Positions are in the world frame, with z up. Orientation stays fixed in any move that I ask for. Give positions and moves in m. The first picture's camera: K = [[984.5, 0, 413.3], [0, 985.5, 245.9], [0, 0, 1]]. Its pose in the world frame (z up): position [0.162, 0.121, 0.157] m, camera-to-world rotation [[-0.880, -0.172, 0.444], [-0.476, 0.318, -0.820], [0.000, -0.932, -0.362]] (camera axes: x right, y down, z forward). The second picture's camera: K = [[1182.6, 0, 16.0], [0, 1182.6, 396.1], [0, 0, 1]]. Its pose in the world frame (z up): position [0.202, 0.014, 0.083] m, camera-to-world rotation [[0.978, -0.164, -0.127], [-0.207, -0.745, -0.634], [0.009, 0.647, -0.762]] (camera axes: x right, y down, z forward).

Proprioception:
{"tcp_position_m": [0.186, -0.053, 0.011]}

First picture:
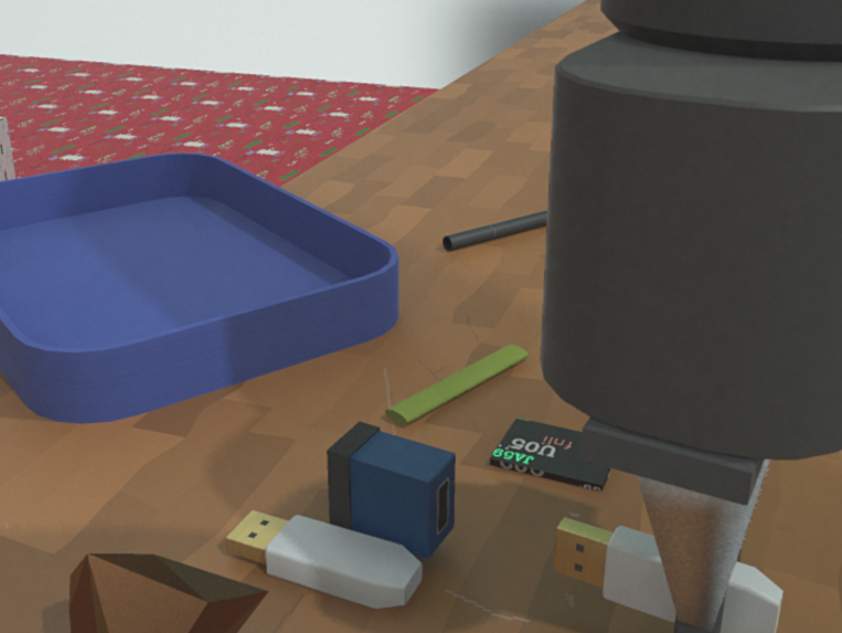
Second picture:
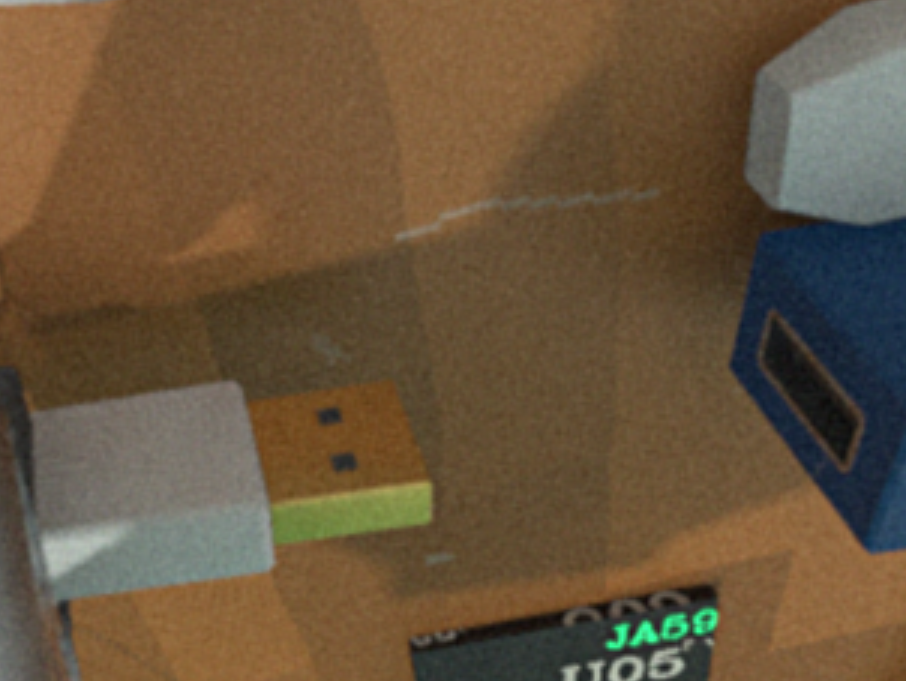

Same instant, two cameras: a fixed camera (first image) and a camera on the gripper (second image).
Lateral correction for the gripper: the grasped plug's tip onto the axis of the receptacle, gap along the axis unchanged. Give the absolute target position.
[0.186, -0.053, 0.011]
